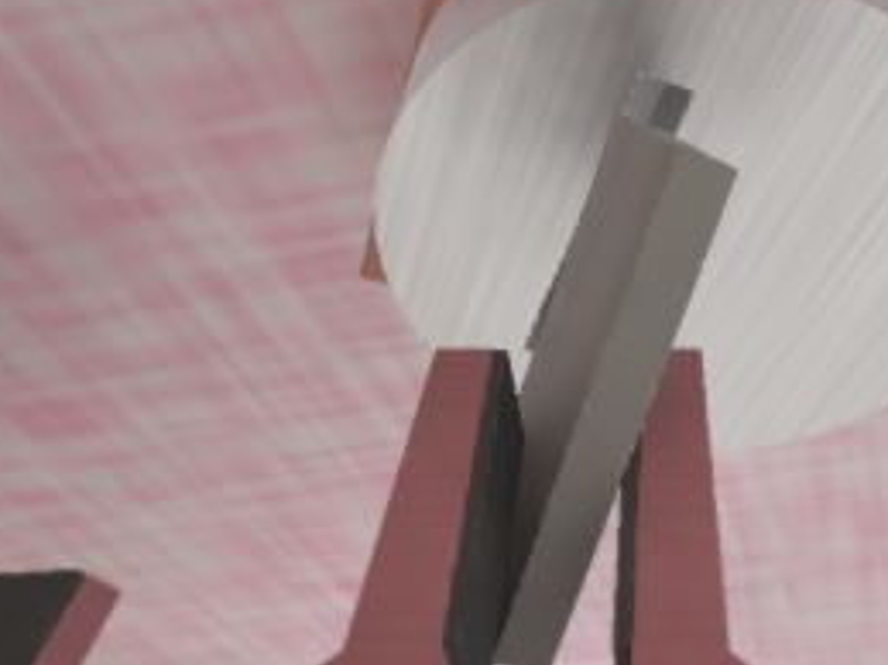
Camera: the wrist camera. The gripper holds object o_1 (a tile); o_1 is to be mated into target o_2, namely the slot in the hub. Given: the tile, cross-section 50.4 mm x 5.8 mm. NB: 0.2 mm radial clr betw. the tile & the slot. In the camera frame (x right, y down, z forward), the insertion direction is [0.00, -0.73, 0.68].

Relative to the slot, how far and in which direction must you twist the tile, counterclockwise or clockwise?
Twist it 2° counterclockwise.

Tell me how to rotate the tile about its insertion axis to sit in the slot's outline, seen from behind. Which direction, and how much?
Counterclockwise, 2 degrees
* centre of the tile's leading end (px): [569, 318]
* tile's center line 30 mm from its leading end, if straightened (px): [546, 528]

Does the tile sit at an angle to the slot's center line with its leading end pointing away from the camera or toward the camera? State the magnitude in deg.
away, 32 degrees
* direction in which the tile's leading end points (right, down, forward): [-0.20, -0.28, 0.94]

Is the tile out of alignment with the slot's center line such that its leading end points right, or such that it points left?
left
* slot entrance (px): [597, 237]
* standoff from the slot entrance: 14.4 mm

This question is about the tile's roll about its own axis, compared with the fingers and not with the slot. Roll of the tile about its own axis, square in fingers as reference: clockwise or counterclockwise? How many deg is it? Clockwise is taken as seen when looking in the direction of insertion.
clockwise, 21 degrees
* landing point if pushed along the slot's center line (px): [578, 239]
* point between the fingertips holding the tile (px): [574, 393]
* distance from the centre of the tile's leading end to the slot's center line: 2.6 mm
